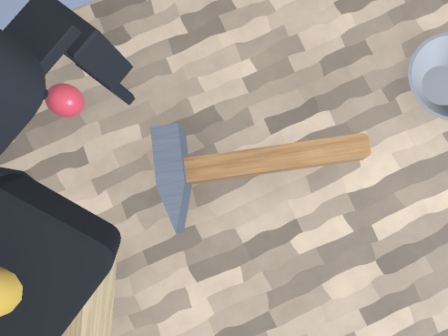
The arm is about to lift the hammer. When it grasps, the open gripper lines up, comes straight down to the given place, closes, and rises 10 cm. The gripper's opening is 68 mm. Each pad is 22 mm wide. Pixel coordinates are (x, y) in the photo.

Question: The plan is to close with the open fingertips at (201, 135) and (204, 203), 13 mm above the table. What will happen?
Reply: It's held firmly, and lifts cleanly.
